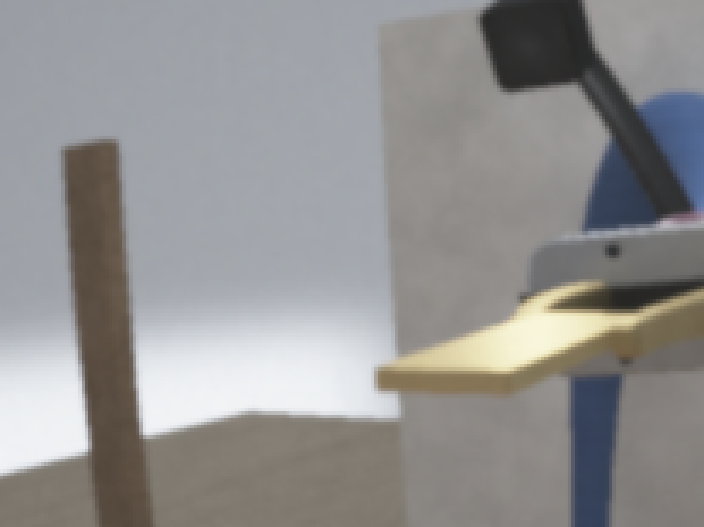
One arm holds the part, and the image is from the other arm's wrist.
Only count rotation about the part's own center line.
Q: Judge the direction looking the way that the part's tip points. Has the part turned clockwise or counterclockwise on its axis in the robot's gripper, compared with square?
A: Counterclockwise
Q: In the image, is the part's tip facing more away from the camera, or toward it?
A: Toward
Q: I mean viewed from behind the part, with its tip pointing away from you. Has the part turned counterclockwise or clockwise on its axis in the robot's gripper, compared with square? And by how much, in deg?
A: 5° counterclockwise
